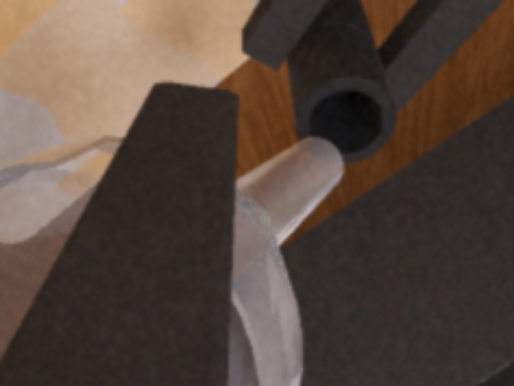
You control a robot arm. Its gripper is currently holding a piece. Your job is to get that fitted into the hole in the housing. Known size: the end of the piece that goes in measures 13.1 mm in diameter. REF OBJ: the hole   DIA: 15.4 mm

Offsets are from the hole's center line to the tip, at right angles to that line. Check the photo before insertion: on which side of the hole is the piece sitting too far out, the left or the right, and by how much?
The left, 7 mm

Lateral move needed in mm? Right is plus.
7 mm

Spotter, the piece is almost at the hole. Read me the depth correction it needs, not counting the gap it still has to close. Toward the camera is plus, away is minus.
-3 mm

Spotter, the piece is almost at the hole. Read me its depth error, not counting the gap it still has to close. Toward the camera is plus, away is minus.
+3 mm

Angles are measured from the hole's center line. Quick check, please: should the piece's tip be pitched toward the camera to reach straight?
Yes

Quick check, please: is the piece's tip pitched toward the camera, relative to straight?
No

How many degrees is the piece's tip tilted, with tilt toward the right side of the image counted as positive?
24°
